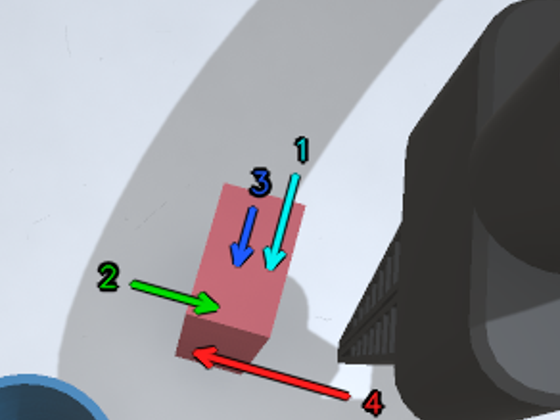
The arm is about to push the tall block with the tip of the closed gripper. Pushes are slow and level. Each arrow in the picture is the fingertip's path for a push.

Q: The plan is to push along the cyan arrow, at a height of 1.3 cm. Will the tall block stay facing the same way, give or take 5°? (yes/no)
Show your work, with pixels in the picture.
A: The push goes from [295, 176] to [270, 266].
In the picture, it goes mostly down.
The center of mass is at [233, 288]. Projected to the push's height, it's at [226, 304].
The push's line passes right of the center of mass.
Pushing down, right of the center of mass, turns it clockwise.
Answer: no
